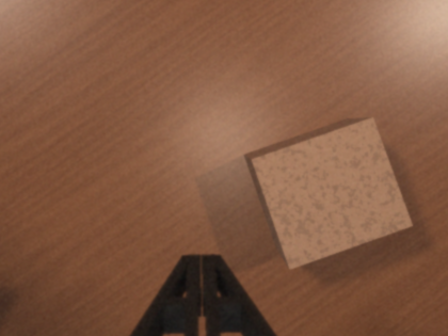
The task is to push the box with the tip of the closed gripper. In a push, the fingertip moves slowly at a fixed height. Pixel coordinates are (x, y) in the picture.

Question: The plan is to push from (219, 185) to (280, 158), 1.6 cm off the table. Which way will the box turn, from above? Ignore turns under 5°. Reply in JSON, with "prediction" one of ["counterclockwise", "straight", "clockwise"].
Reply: {"prediction": "clockwise"}
